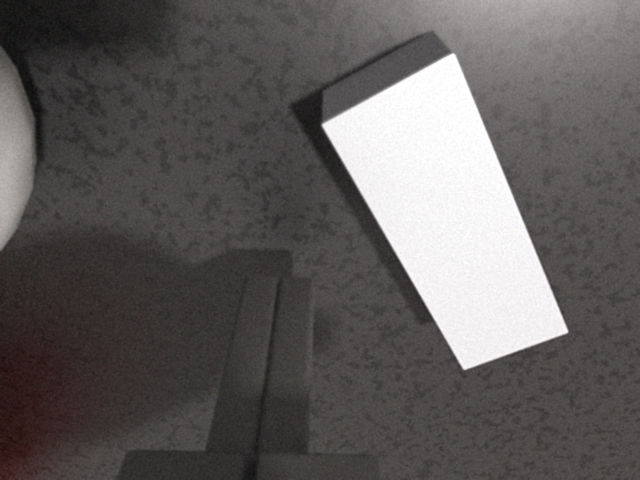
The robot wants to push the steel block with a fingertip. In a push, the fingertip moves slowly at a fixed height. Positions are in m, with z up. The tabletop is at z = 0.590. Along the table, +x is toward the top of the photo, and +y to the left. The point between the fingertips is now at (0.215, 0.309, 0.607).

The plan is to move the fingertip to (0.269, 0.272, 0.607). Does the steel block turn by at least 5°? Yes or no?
Yes

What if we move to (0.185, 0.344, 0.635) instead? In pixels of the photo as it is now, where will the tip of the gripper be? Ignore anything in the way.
(124, 471)

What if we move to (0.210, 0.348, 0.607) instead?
(125, 310)

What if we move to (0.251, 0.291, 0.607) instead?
(360, 162)

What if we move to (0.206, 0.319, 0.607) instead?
(244, 324)

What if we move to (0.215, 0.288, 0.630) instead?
(374, 366)
